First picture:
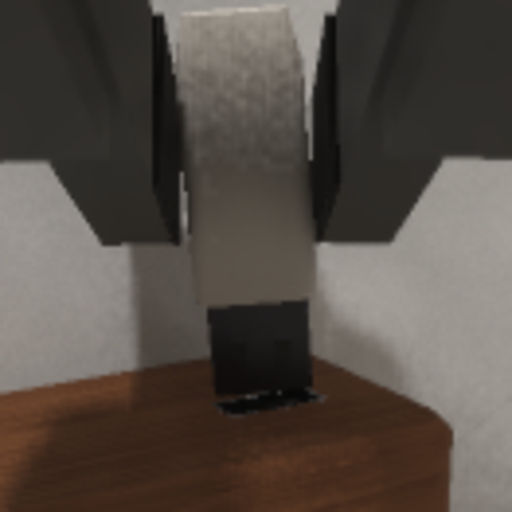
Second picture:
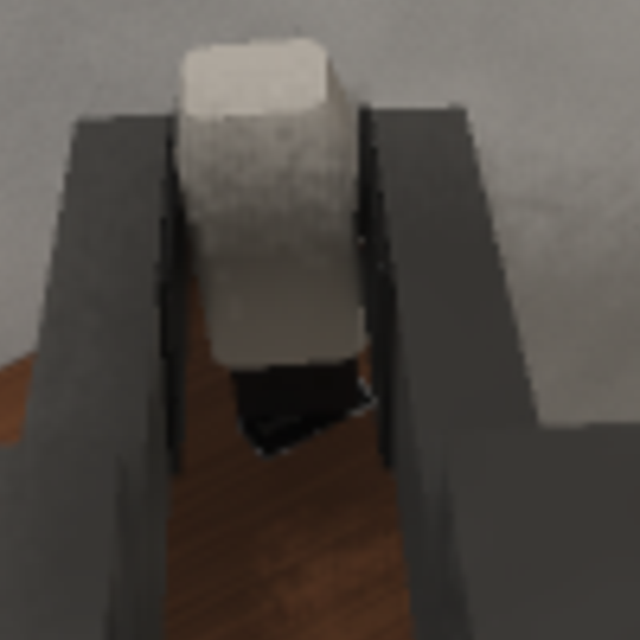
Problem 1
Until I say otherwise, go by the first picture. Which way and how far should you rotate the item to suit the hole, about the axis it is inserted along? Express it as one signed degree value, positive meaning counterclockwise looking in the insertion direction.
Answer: +30°

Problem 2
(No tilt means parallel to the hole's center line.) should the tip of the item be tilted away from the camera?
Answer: no

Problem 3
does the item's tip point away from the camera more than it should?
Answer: yes

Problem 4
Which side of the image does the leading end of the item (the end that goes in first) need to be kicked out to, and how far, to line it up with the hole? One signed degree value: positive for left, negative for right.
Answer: 4°
